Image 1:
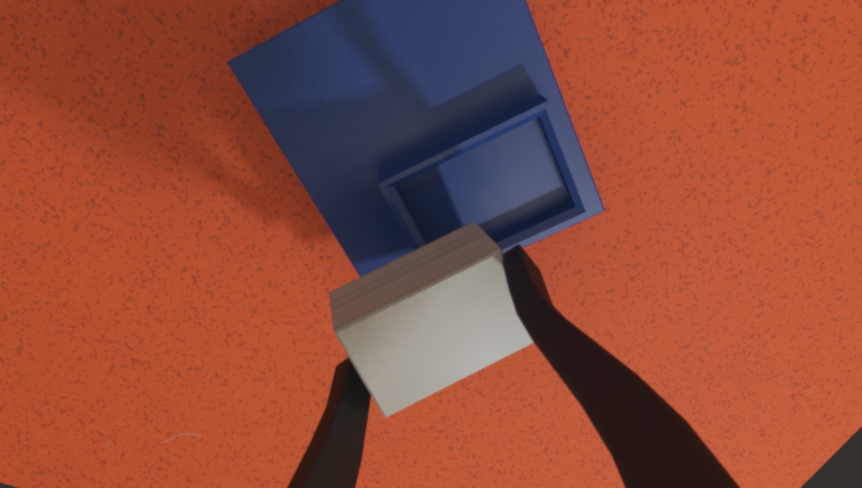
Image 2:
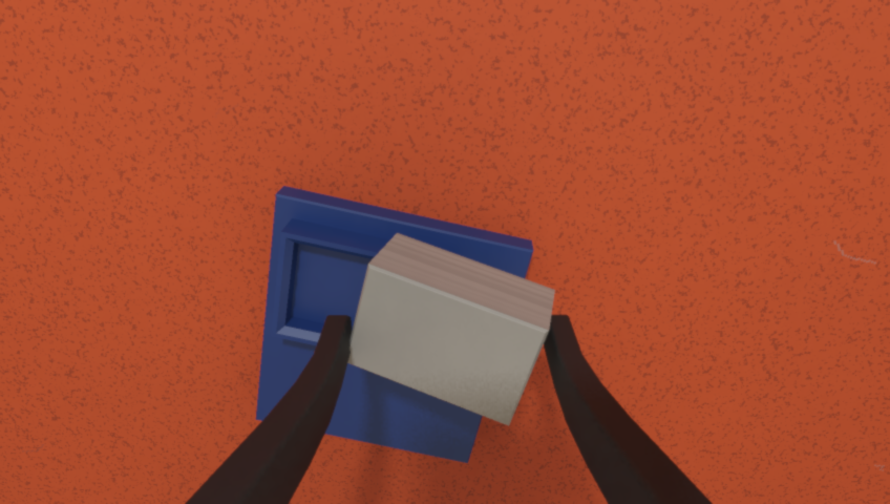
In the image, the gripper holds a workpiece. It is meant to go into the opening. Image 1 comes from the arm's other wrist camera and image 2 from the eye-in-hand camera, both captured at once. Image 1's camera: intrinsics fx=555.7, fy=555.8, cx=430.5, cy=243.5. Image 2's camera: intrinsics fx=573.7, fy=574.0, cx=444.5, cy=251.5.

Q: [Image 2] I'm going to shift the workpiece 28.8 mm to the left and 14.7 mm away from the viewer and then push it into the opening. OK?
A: No. Tilt the workpiece's tail end 10.6° to the right, pivoting on its leading end. Twist it 3.3° anticlockwise, as seen from its tail end. Then make that move, and push it straight in.
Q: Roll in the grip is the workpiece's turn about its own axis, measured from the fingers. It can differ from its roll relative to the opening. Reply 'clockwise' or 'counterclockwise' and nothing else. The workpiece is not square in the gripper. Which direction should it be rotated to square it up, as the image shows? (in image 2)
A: counterclockwise
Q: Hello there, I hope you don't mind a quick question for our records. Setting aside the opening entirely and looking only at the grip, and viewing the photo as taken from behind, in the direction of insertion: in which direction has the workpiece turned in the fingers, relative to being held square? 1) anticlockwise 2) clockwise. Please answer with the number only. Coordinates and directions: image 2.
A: 2
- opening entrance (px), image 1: (487, 199)
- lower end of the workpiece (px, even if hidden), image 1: (422, 297)
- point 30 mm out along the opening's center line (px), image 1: (505, 241)
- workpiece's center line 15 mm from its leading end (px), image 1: (433, 321)
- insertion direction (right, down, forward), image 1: [-0.05, -0.41, 0.91]
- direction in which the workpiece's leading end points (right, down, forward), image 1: [-0.22, -0.34, 0.91]
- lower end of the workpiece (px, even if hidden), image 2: (460, 305)
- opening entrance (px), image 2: (360, 304)
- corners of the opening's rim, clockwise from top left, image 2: (291, 245), (442, 277), (423, 359), (282, 329)
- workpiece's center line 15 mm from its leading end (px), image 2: (447, 331)
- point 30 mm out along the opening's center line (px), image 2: (338, 361)
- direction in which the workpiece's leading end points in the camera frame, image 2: [0.24, -0.36, 0.90]
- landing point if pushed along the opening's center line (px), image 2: (461, 284)
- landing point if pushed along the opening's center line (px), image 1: (420, 277)
